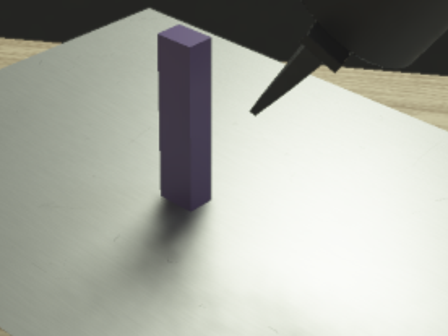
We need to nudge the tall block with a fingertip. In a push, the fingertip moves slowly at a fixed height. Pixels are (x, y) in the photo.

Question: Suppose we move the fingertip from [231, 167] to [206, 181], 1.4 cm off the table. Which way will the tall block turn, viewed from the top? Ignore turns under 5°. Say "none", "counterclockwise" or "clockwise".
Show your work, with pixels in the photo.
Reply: In the photo, it goes mostly left.
The center of mass is at [185, 119]. Projected to the push's height, it's at [185, 177].
The push's line passes below the center of mass.
Pushing left, below the center of mass, turns it clockwise.
Answer: clockwise
